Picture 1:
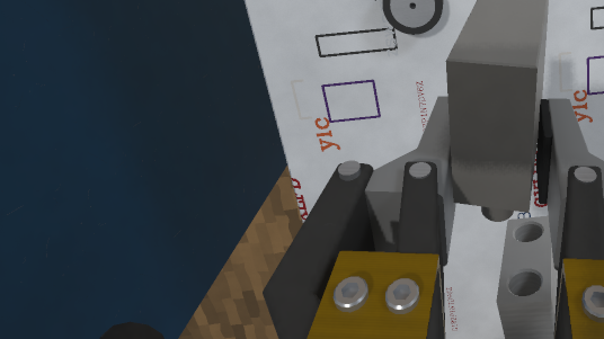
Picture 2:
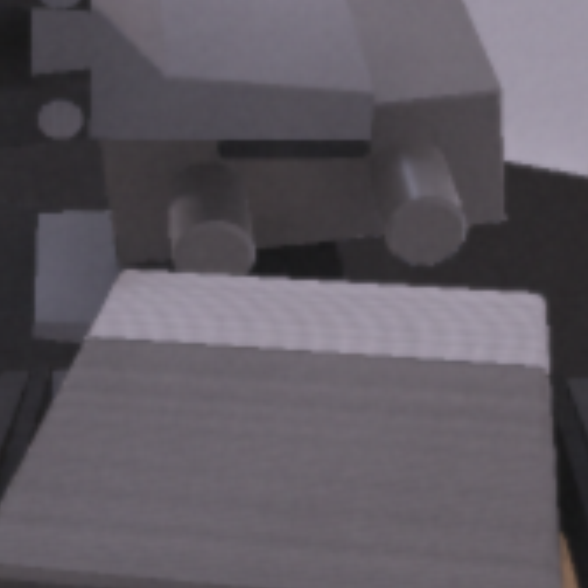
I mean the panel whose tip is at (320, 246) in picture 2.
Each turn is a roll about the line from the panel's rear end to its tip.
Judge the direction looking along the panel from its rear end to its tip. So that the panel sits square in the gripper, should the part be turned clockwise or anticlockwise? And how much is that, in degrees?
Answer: anticlockwise, 7.5°
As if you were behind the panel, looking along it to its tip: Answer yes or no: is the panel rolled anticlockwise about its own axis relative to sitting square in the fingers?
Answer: no
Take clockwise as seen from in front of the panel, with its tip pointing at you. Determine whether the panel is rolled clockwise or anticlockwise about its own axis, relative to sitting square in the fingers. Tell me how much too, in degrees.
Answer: anticlockwise, 7.5°
